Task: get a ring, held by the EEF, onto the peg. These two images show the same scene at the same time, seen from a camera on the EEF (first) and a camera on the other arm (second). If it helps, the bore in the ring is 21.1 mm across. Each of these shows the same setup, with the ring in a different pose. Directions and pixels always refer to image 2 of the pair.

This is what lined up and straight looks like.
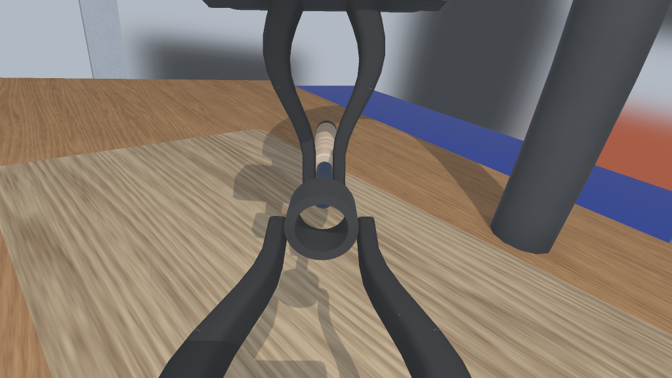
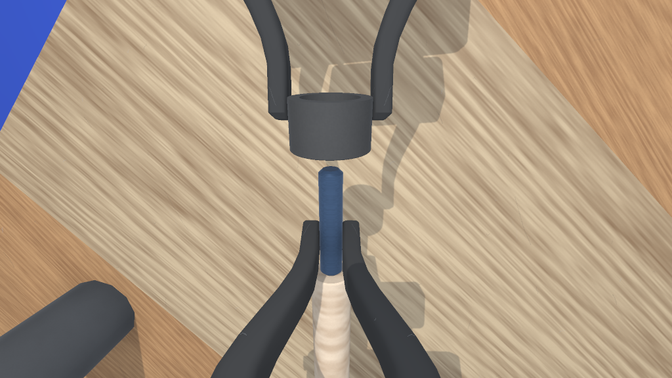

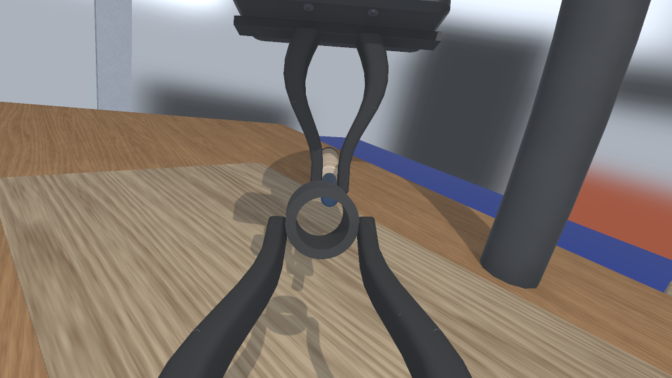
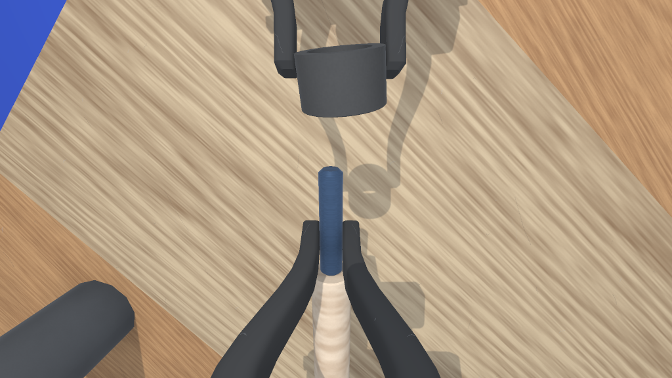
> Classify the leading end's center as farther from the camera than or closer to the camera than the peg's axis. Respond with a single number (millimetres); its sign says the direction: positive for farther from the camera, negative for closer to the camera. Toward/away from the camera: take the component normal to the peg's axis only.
0

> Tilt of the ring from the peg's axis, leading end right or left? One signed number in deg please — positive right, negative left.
5

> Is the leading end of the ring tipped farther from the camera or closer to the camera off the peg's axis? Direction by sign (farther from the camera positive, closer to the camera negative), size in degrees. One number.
5

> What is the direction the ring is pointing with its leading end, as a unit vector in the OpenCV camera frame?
[0.09, 0.89, 0.45]
